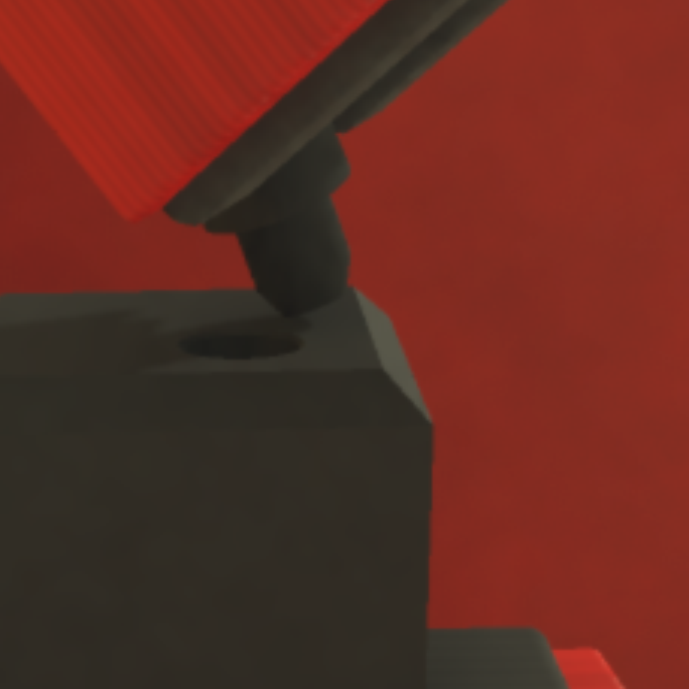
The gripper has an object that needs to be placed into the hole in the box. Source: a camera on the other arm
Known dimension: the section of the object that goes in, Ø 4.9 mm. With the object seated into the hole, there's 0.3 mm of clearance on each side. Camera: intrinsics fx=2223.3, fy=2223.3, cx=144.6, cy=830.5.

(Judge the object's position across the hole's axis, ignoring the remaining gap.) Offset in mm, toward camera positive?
-5 mm
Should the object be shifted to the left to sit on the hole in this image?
Yes
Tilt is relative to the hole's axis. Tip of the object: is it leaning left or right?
Right.
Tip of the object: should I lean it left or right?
Left.
